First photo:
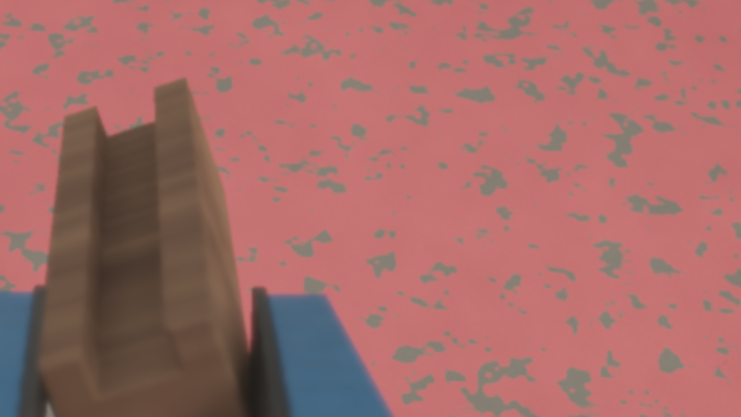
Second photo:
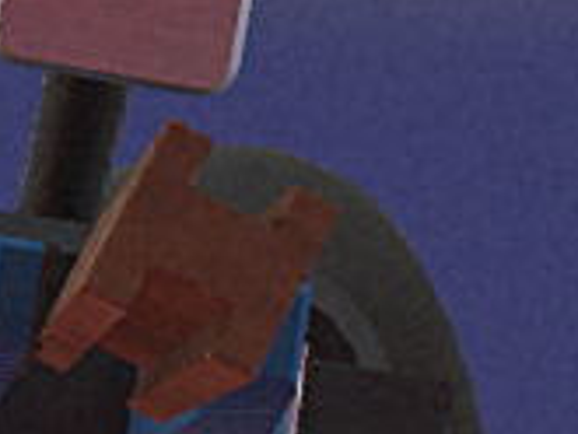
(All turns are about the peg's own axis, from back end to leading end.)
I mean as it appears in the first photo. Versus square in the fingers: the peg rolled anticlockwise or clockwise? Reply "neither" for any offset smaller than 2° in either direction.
Anticlockwise

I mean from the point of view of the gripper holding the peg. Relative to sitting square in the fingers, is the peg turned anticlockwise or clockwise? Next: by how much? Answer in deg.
19° anticlockwise

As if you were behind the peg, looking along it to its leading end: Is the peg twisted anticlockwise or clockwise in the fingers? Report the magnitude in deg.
19° anticlockwise
